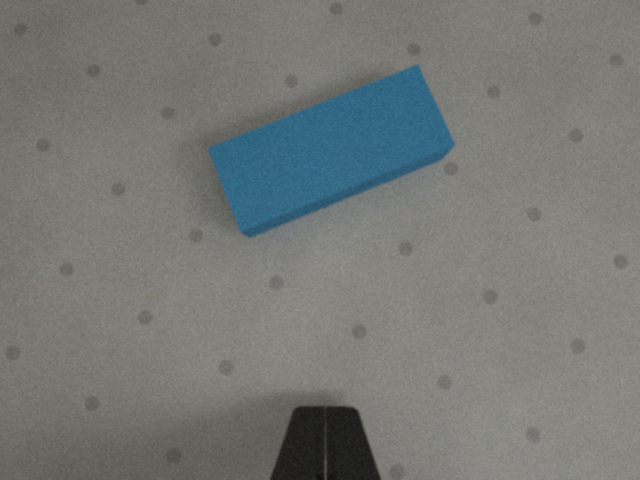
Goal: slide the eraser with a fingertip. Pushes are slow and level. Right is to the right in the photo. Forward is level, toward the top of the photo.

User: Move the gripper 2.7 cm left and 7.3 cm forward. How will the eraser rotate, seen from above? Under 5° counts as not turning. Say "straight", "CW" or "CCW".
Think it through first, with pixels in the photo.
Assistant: The push goes from [325, 411] to [222, 125].
In the photo, it goes mostly up.
The center of mass is at [330, 154].
The push's line passes left of the center of mass.
Pushing up, left of the center of mass, turns it clockwise.
Answer: CW

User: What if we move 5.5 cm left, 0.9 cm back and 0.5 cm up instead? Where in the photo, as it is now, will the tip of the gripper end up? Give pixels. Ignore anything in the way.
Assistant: [90, 456]
